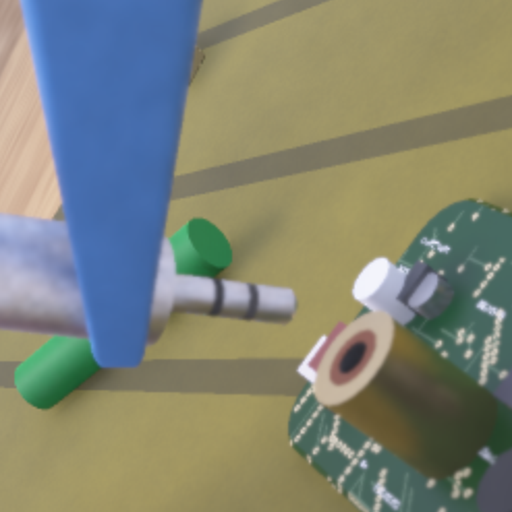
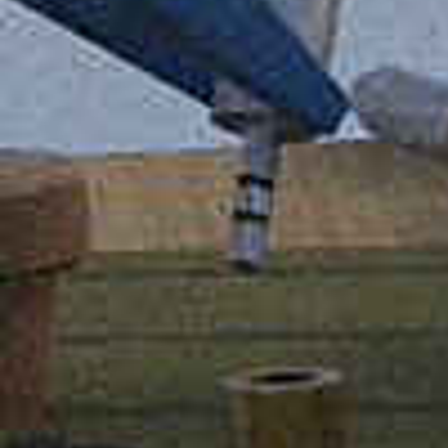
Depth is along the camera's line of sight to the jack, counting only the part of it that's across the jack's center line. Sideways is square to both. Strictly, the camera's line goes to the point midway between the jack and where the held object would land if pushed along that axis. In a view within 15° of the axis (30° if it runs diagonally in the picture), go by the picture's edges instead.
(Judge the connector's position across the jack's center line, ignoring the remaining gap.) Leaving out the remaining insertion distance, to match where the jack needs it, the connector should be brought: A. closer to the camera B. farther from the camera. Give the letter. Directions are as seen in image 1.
B

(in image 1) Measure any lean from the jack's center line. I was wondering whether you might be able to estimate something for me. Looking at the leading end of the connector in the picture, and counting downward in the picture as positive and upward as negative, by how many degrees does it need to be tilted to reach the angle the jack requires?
+26°

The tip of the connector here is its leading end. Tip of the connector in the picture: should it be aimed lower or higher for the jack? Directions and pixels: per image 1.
lower
